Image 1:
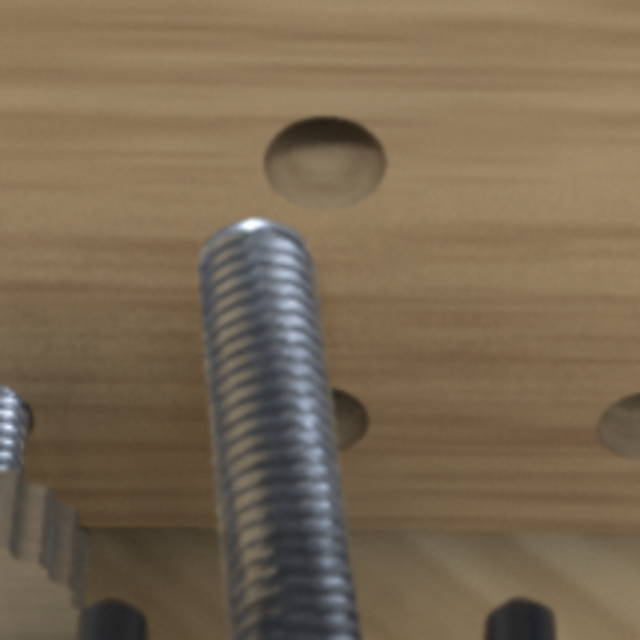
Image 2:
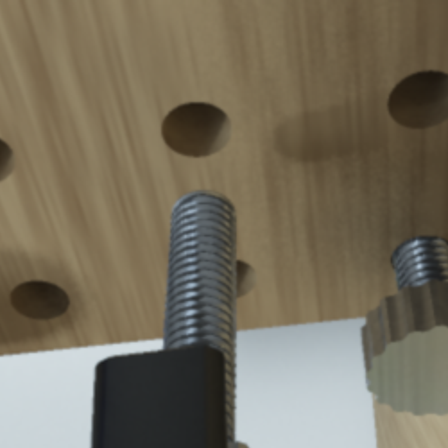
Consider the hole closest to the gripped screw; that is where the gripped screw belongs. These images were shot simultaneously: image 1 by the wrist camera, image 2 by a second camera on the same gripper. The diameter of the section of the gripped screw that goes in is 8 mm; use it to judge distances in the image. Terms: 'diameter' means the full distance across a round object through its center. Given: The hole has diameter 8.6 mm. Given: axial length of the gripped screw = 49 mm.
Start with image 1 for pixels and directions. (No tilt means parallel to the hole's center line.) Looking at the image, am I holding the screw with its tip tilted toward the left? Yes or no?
Yes
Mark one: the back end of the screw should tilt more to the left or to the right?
left
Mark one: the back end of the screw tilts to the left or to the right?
right
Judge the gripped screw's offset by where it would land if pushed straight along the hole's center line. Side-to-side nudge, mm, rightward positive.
4.7 mm
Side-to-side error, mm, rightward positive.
-4.7 mm
